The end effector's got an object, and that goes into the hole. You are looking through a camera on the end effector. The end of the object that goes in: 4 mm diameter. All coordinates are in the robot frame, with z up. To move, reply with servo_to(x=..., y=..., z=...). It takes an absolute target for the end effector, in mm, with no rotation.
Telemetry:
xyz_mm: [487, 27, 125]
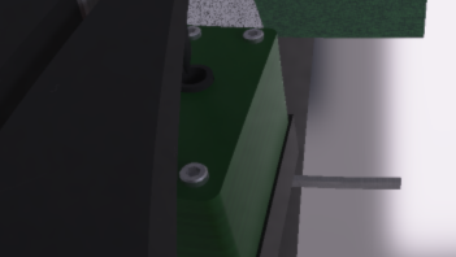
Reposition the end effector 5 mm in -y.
servo_to(x=487, y=22, z=125)
